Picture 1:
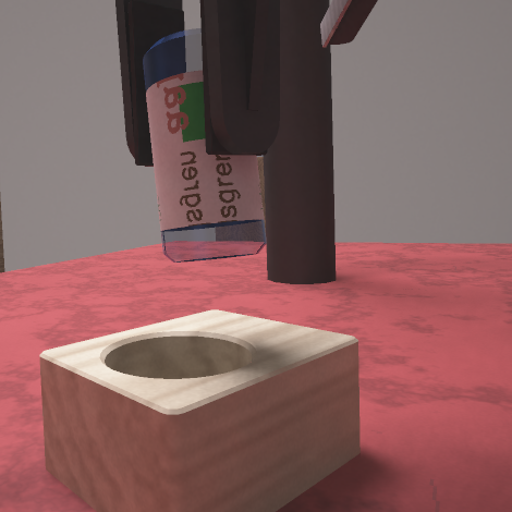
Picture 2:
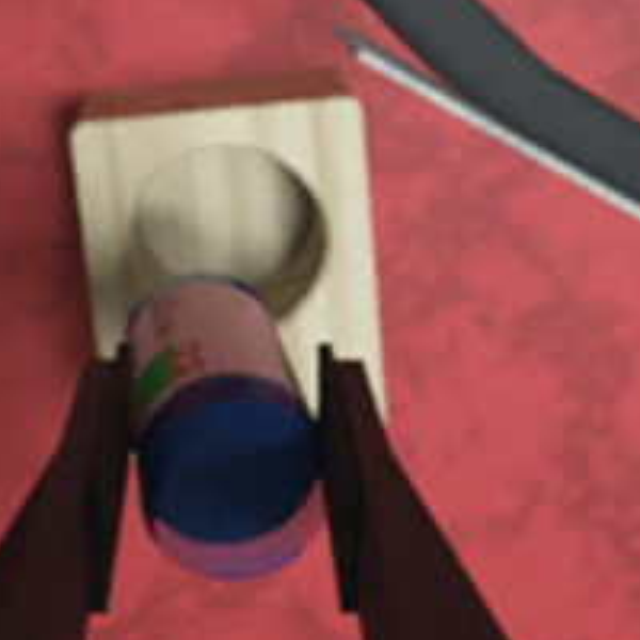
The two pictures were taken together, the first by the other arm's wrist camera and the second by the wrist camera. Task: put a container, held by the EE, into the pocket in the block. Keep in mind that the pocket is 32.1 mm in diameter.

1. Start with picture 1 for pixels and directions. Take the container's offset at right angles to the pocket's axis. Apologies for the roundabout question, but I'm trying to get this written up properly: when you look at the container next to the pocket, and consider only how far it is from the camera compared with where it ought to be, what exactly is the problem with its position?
It's too far from the camera

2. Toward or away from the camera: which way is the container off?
Away from the camera

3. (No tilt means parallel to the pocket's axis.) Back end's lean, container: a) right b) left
b

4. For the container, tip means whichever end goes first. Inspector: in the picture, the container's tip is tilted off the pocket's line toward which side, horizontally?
Right

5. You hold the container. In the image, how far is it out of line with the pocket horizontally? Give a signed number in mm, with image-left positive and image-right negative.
-9.0 mm

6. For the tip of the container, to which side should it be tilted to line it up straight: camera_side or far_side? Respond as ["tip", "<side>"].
["tip", "far_side"]

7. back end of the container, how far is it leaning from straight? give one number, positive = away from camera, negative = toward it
+6°
